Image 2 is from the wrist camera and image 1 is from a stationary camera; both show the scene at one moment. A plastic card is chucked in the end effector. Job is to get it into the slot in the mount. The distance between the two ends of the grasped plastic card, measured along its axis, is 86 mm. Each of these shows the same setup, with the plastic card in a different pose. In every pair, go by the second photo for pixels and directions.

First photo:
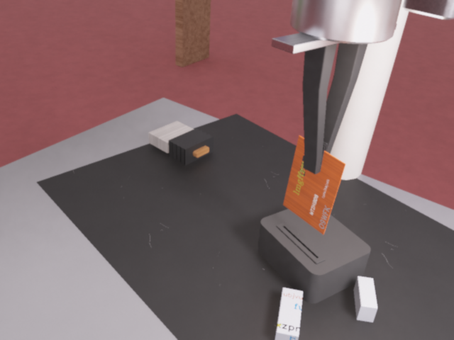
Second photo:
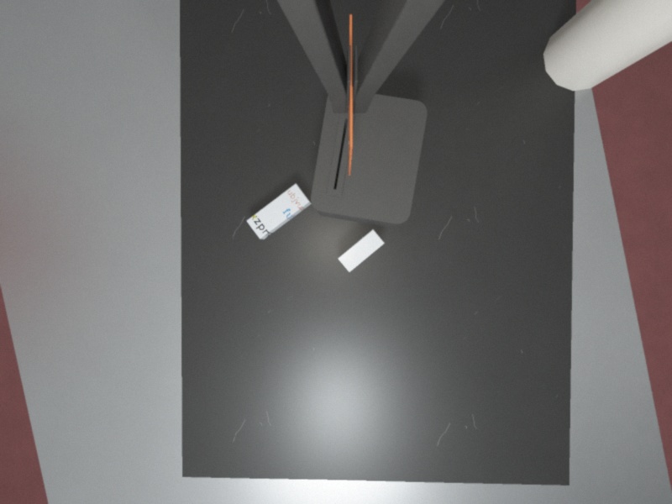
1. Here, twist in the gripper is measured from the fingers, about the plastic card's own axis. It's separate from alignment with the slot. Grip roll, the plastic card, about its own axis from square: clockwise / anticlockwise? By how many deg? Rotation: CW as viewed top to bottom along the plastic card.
0°

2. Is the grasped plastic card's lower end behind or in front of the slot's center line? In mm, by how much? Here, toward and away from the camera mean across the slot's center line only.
behind, 6 mm
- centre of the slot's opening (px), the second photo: (340, 154)
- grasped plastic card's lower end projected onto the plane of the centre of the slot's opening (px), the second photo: (348, 146)

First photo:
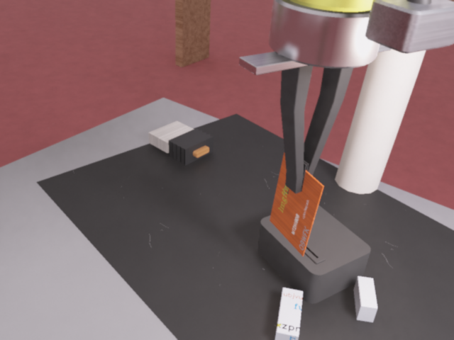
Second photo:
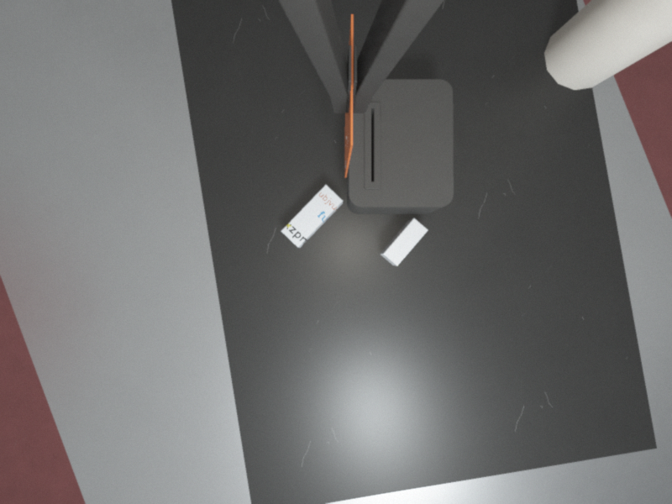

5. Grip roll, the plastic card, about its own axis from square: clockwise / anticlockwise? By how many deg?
0°

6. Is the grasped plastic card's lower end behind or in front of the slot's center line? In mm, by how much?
in front, 5 mm
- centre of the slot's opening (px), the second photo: (372, 145)
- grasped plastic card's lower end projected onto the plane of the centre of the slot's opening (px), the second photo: (345, 145)

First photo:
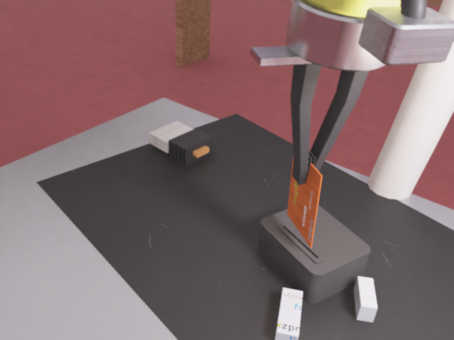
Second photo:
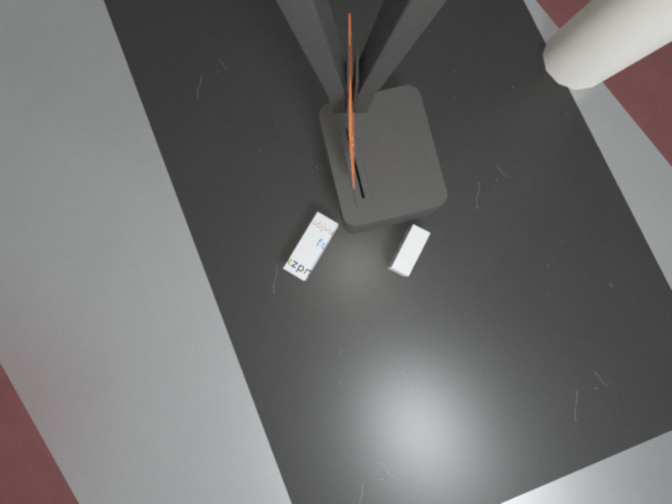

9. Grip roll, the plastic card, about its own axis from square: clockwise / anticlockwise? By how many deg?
0°

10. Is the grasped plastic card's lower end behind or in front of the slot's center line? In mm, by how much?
behind, 3 mm
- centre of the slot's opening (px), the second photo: (354, 162)
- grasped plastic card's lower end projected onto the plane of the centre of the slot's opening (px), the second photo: (353, 158)

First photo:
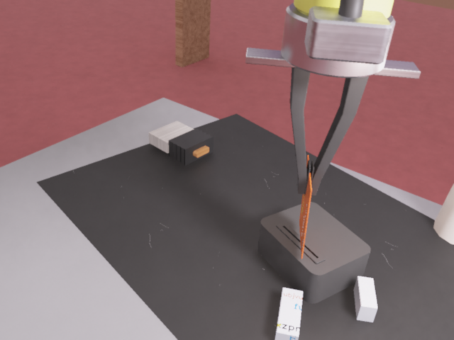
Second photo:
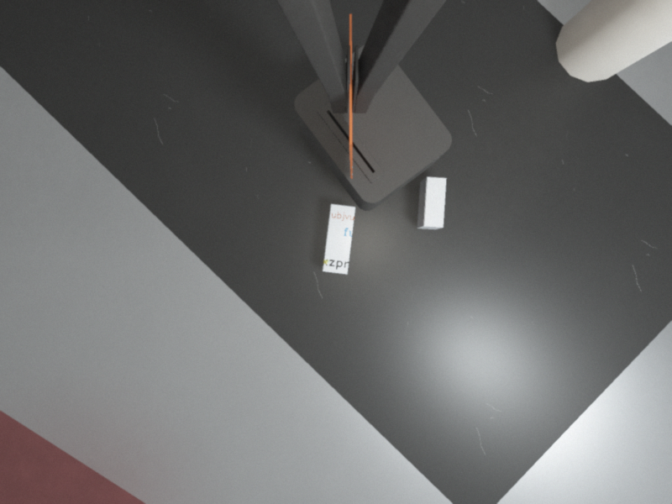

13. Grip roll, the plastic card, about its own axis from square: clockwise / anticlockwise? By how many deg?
0°

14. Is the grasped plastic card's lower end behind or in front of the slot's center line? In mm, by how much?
0 mm
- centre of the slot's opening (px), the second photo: (350, 141)
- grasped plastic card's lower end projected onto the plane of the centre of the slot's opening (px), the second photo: (351, 141)

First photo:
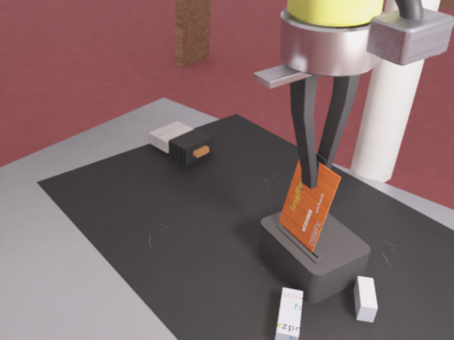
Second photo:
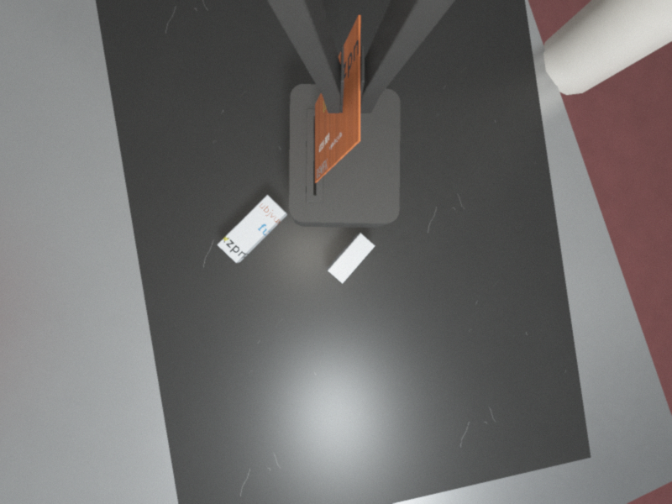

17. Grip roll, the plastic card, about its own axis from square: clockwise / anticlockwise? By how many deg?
0°

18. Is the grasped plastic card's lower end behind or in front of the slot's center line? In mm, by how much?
behind, 8 mm
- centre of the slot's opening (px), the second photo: (315, 155)
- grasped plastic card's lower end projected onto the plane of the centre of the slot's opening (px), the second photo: (315, 144)

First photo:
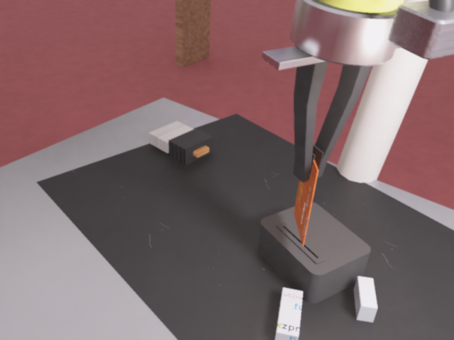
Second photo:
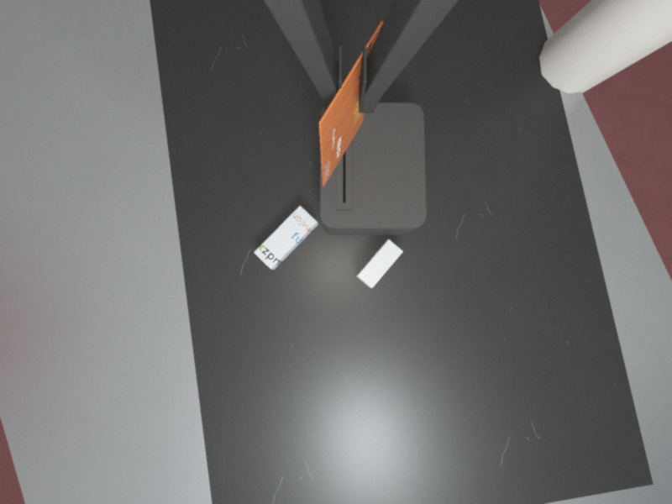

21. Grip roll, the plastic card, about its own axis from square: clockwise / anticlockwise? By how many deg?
clockwise, 30°

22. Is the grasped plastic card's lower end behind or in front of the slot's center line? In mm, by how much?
behind, 4 mm
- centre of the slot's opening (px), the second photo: (344, 166)
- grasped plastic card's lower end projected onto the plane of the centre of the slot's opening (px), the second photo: (342, 161)
